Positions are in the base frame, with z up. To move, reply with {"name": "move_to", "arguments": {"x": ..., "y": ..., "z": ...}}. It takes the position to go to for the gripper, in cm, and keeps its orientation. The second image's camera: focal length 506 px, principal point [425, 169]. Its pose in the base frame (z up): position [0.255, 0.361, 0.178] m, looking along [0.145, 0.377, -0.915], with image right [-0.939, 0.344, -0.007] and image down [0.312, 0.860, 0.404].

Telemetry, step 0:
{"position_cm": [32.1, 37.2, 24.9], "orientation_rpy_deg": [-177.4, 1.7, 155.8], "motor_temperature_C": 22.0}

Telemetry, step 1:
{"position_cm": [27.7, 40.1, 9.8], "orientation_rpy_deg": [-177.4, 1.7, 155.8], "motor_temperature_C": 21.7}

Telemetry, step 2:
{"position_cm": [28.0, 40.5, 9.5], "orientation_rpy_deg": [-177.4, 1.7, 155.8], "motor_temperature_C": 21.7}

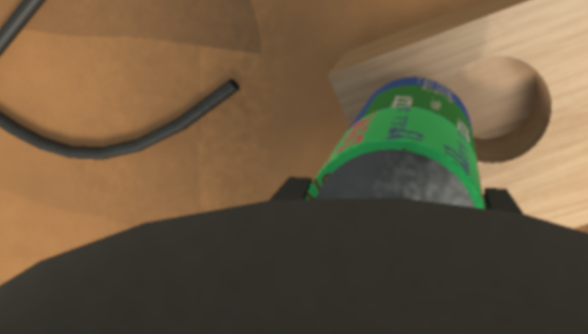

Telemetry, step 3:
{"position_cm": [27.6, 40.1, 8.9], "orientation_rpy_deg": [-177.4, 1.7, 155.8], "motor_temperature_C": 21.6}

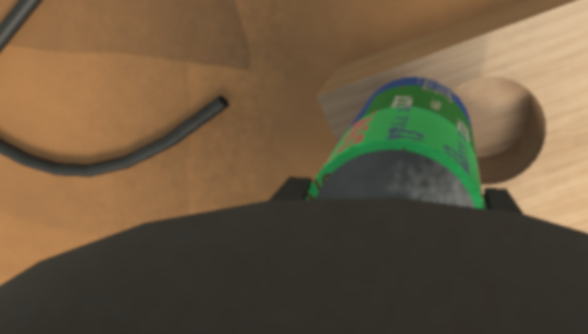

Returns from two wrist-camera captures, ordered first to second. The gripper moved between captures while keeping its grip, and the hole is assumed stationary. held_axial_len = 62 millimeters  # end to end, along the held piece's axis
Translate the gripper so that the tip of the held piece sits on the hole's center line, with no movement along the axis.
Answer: {"name": "move_to", "arguments": {"x": 25.6, "y": 40.9, "z": 8.9}}
